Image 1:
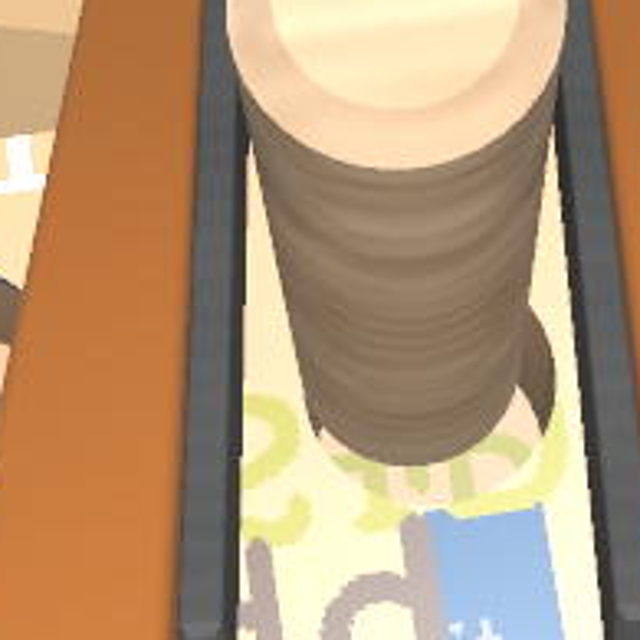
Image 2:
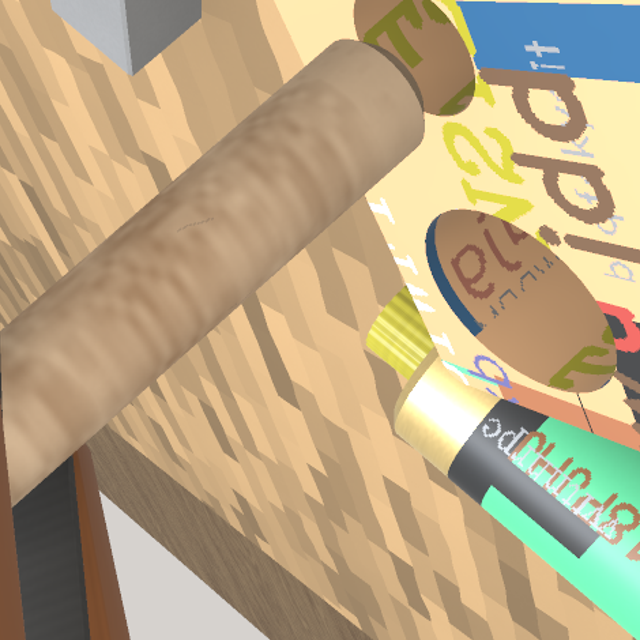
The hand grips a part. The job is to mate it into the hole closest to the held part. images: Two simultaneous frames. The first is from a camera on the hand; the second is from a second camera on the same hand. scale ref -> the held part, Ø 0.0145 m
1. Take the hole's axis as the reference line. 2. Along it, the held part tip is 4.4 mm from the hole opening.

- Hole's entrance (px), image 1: [429, 380]
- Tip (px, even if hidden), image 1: [409, 364]
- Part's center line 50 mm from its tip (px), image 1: [400, 126]
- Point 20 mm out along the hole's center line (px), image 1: [429, 306]
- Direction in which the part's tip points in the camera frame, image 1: [-0.02, 0.27, 0.96]
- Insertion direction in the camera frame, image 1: [-0.02, 0.27, 0.96]
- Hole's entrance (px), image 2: [412, 50]
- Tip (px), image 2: [386, 85]
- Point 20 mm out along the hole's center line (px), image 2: [278, 167]
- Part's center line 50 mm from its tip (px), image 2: [42, 387]
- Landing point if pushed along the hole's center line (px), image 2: [415, 60]
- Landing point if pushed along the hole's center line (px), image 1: [410, 379]
